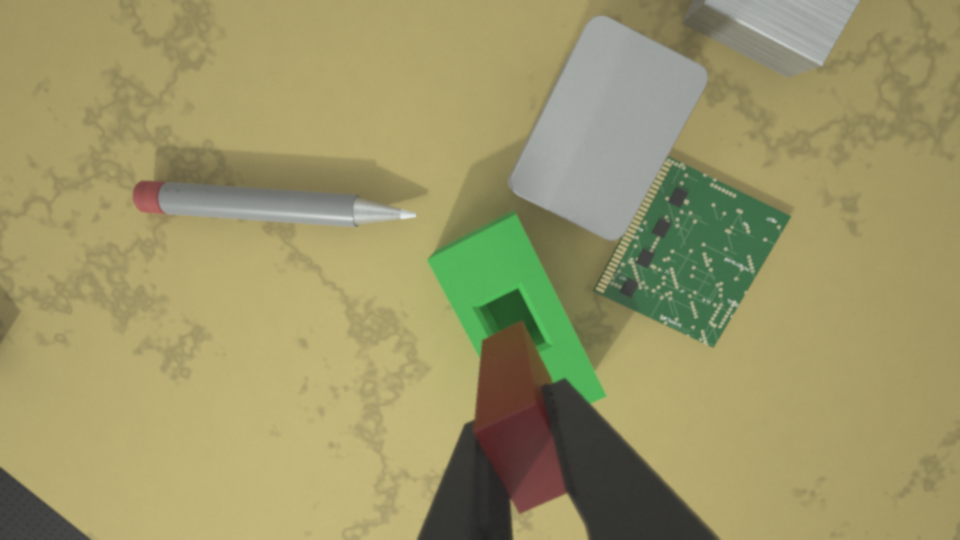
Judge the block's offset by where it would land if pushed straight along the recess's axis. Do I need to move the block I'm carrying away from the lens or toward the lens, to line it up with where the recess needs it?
I need to move it toward the lens.

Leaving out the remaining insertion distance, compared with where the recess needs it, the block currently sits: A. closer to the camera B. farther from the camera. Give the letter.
B

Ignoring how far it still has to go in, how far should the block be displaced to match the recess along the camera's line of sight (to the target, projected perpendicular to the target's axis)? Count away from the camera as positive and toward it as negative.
-3.6 mm
